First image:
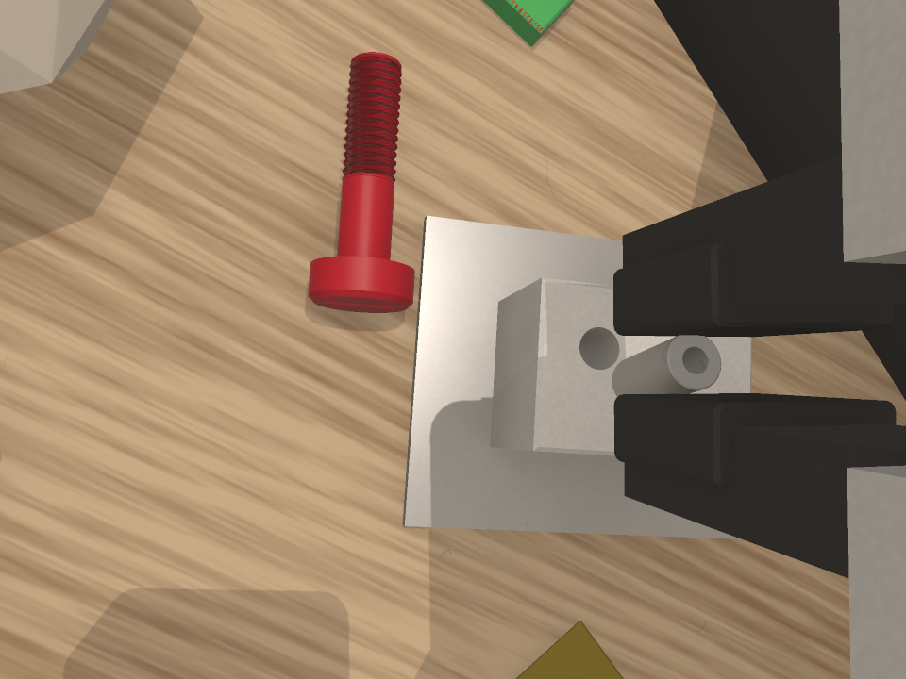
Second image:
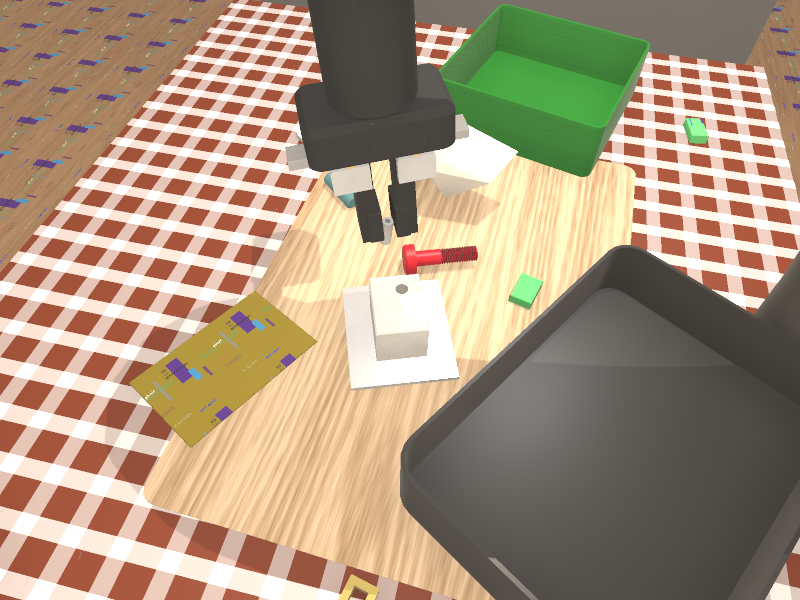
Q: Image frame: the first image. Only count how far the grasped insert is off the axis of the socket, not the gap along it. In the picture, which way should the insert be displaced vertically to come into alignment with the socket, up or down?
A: Up
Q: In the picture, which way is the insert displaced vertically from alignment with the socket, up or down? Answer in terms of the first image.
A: Down
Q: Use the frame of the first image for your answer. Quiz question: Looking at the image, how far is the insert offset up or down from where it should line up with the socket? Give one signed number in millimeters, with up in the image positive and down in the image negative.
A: -6.9 mm
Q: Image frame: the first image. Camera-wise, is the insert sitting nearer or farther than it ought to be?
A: nearer
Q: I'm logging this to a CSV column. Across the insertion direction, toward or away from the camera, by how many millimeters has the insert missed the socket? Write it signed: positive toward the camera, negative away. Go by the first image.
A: 12.4
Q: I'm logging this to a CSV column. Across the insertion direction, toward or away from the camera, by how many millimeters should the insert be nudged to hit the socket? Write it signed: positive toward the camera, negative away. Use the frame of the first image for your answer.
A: -12.4
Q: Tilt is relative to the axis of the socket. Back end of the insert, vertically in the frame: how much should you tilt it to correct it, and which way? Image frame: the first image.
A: 6.2°, down
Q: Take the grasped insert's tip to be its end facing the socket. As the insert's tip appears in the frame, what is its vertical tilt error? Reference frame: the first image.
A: Tip tilted down
